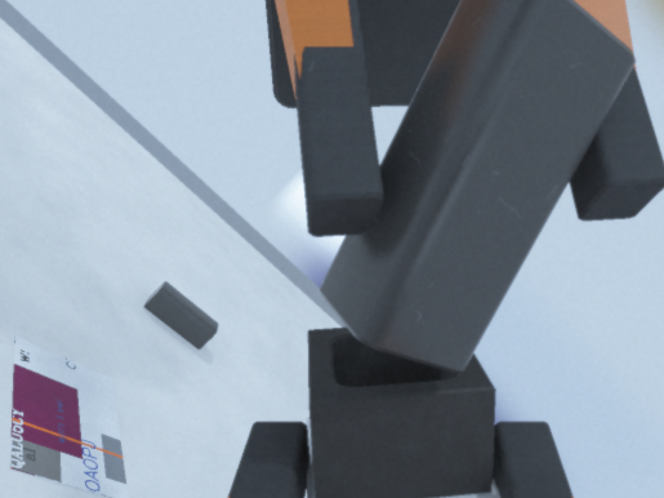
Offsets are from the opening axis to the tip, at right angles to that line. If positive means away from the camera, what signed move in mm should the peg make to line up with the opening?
+11 mm
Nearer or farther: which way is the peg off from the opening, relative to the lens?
Nearer
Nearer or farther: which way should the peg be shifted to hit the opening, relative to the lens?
Farther
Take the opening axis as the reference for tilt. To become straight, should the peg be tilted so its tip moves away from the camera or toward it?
It should be tilted so its tip moves away from the camera.
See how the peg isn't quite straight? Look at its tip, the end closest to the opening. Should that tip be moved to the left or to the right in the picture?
Right
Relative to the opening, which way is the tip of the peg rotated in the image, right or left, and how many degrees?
Left, 27.9 degrees
